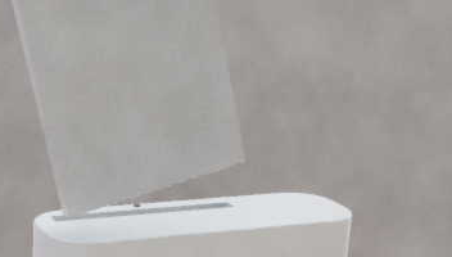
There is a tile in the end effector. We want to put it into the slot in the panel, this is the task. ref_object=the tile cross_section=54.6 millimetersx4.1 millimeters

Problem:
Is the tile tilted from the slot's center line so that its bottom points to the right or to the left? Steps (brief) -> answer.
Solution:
Bottom at (156, 188)
30 mm back along its center line: (133, 80)
If it were straight, that would be at (162, 79)
The difference has a component of 29.0 px to the left
At about 3.75 px/mm, that's 29.0 / 3.75 = 7.7 mm
Its top leans asin(7.7 / 30) = 15° that way, so its bottom points to the right
So: right

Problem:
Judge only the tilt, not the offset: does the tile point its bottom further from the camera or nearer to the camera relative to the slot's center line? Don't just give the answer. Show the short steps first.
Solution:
If it were straight, the tile would be seen about 75° from end-on
It's seen about 77° from end-on
Its top leans 77 - 75 = 2° further from the camera, so its bottom points nearer to the camera
So: nearer

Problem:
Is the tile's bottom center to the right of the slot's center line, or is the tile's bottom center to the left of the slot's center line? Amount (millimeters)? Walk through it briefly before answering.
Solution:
Bottom at (156, 188), slot at (144, 211)
Gap along the axis ≈ 8.9 mm
Pushed straight in, it lands at (154, 219)
Its miss has a component of 10.4 px to the right
Scale that way ≈ 3.57 px/mm
Offset = 10.4 / 3.57 = 2.9 mm
So: right, 2.9 mm

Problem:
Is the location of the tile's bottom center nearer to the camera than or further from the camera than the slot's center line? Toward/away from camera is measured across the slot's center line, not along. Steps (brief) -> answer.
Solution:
Bottom at (156, 188), slot at (144, 211)
Gap along the axis ≈ 8.9 mm
Pushed straight in, it lands at (154, 219)
Its miss has a component of 7.5 px nearer to the camera
Scale that way ≈ 1.03 px/mm
Offset = 7.5 / 1.03 = 7.3 mm
So: nearer

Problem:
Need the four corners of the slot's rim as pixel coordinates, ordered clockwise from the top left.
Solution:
(49, 216), (227, 202), (235, 206), (55, 221)

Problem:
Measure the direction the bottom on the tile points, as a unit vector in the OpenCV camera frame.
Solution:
[0.21, 0.92, 0.32]

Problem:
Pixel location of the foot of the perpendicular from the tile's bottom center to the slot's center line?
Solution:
(146, 180)

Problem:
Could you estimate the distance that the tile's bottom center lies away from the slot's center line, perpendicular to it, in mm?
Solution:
7.8 mm

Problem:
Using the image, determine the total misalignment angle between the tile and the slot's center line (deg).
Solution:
15°
